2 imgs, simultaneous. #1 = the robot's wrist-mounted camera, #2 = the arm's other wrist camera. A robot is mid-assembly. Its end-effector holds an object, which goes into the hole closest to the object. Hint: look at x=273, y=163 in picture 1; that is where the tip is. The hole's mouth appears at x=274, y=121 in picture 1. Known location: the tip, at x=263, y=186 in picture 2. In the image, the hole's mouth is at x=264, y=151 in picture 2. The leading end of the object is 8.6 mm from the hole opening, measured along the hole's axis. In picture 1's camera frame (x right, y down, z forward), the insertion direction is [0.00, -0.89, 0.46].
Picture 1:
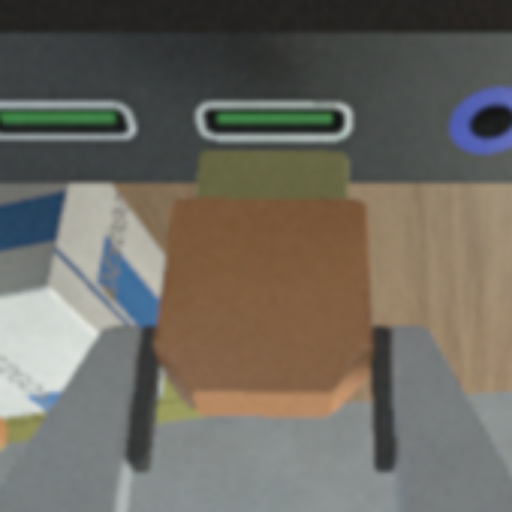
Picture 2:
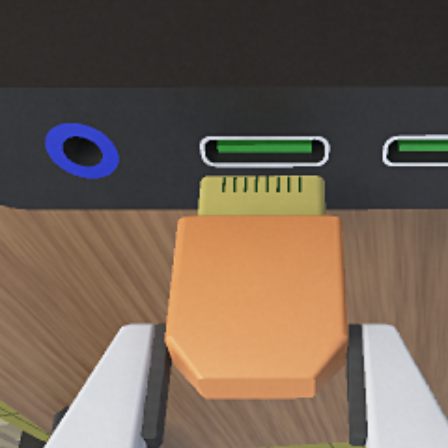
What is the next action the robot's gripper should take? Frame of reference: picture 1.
It's lined up and straight, so push it straight in.
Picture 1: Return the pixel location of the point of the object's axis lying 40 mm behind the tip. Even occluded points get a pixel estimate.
x=263, y=403
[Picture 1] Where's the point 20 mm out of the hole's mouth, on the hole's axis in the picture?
x=270, y=222
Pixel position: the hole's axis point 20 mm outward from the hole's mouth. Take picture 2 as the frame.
x=262, y=236
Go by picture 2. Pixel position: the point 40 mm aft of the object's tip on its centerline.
x=257, y=387
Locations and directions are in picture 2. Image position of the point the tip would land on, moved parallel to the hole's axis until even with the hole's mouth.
x=264, y=151
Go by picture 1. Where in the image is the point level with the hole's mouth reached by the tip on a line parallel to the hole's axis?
x=275, y=121
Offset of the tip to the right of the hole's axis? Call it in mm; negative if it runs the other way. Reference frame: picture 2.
0
